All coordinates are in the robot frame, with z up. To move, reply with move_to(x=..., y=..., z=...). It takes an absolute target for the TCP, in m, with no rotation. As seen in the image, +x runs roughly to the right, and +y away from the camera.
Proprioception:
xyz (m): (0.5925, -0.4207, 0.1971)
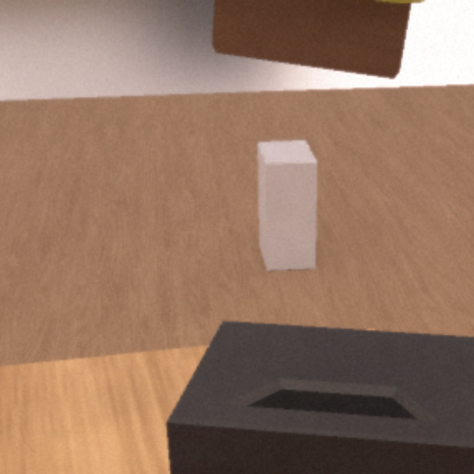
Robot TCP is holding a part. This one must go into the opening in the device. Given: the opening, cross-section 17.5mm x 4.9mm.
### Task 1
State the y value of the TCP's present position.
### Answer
-0.4207 m
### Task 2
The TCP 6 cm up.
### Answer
move_to(x=0.5925, y=-0.4207, z=0.2571)
